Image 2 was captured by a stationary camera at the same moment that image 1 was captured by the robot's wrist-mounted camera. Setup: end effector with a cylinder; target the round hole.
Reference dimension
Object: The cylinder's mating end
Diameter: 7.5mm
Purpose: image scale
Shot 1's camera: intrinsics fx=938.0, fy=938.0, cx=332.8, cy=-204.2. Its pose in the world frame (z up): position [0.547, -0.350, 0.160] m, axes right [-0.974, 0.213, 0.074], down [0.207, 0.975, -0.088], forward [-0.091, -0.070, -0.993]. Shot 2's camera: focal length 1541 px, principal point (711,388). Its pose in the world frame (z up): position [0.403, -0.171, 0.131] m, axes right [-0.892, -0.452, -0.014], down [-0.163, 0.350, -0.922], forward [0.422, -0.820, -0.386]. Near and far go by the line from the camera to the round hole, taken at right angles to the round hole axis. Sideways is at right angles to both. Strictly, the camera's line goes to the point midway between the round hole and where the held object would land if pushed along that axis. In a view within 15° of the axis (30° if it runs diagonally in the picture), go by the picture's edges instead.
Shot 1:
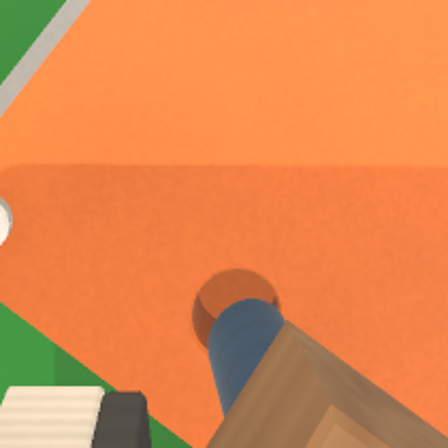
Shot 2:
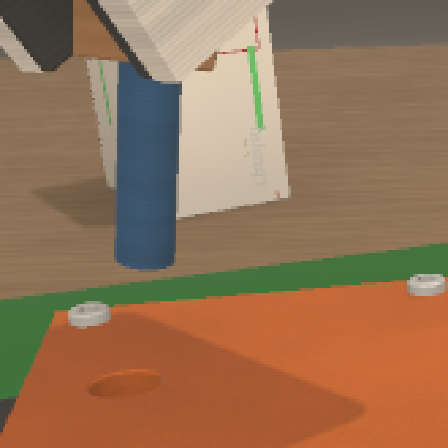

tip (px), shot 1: (248,343)
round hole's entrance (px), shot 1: (235,315)
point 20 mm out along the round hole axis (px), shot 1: (228,421)
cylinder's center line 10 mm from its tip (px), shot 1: (266,388)
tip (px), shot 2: (145,259)
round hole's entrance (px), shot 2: (125,383)
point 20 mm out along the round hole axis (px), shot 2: (100,239)
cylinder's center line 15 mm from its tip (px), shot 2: (148,148)
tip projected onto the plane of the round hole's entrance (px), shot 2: (164,375)
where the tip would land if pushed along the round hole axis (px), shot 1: (251,269)

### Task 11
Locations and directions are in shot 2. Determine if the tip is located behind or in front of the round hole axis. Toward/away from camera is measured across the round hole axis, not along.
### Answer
behind

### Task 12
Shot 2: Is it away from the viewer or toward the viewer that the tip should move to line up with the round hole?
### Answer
toward

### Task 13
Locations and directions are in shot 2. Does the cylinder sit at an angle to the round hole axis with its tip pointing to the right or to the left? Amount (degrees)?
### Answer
9.5° left

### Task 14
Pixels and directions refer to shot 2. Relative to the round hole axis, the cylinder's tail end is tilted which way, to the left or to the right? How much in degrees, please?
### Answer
9.5° right

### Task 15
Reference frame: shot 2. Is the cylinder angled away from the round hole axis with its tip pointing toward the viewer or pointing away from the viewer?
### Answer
away

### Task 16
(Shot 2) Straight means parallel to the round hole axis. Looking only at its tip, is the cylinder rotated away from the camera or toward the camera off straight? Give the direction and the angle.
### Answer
Away from the camera, 5.0°

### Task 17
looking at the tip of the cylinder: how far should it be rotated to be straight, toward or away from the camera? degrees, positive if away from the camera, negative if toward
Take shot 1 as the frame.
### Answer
-6.3°
